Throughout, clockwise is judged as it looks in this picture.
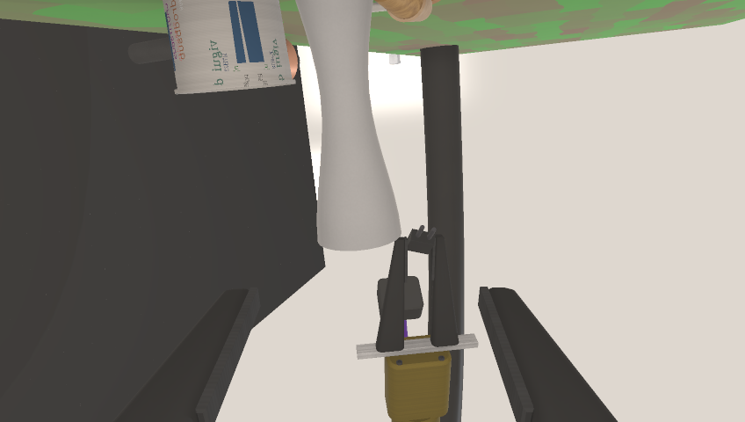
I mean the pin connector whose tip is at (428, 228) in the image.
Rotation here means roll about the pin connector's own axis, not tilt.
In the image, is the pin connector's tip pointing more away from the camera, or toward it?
toward
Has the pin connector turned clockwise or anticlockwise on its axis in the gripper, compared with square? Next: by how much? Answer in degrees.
15 degrees clockwise
